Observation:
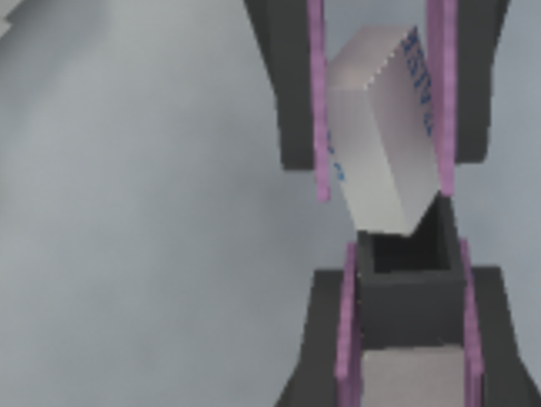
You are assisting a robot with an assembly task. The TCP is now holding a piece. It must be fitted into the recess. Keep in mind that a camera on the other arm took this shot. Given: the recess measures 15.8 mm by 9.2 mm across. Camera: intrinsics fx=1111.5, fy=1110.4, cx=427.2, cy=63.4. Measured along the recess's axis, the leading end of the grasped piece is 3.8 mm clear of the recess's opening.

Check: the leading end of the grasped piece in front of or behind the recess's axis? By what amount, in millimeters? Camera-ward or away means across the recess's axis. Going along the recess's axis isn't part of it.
behind, 2 mm

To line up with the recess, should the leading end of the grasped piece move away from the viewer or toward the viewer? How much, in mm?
toward, 2 mm

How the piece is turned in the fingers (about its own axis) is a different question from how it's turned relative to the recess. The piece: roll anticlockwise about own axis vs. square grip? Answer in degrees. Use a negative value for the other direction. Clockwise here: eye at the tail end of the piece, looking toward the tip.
-29

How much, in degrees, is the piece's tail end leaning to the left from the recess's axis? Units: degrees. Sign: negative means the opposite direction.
14

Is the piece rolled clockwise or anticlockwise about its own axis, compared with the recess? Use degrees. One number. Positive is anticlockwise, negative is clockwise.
-29

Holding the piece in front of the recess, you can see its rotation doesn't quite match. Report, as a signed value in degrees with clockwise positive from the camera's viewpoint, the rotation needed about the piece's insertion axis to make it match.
-29 degrees

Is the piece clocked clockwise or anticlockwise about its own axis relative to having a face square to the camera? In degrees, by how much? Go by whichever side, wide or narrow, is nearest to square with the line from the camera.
clockwise, 35 degrees
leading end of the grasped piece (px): [406, 197]
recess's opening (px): [408, 233]
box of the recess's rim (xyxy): [369, 196, 450, 273]
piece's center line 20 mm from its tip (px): [366, 64]
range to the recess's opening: 14.2 cm
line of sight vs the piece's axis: 55 degrees
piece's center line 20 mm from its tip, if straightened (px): [405, 56]
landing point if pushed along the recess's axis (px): [407, 222]
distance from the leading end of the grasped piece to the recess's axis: 2 mm
